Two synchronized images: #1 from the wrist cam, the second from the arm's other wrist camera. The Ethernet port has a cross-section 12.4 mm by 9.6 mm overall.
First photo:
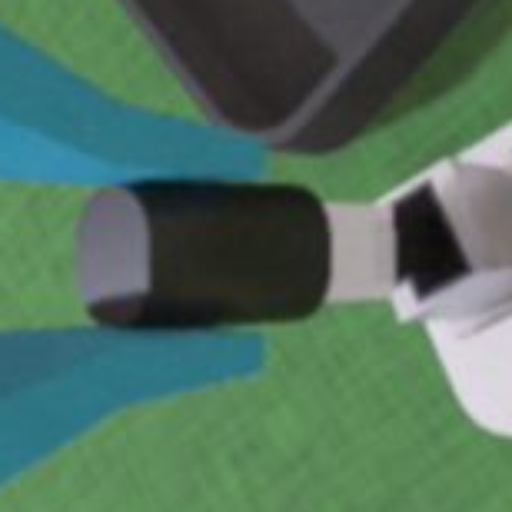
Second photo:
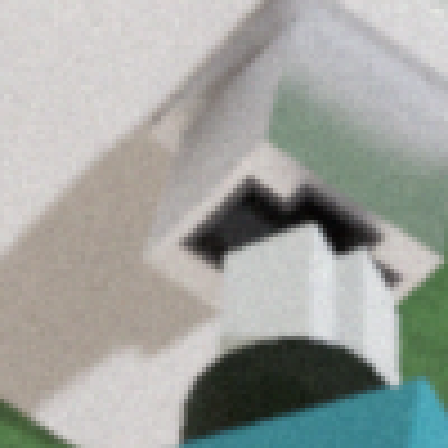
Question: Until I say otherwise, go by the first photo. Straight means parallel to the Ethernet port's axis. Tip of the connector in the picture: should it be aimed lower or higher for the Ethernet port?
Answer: lower
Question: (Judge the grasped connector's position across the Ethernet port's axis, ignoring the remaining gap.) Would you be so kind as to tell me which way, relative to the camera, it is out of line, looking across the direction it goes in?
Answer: Away from the camera
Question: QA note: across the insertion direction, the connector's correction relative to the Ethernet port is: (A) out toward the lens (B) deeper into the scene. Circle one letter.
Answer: A
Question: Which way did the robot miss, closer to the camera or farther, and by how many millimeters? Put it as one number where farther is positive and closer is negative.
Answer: +3.0 mm
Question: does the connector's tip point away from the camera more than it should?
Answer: no
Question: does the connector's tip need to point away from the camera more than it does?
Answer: yes
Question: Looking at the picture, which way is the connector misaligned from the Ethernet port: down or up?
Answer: Down
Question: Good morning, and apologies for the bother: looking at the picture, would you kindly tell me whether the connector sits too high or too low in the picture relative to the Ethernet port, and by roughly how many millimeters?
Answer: Too low, by 1.6 mm
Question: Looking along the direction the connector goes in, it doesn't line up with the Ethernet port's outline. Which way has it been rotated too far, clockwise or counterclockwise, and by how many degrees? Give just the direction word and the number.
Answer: clockwise 27.3
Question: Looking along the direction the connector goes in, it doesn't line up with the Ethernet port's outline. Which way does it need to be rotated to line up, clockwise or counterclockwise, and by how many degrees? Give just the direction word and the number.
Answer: counterclockwise 27.3
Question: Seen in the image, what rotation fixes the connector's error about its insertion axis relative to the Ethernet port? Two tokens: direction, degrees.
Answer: anticlockwise 27.3
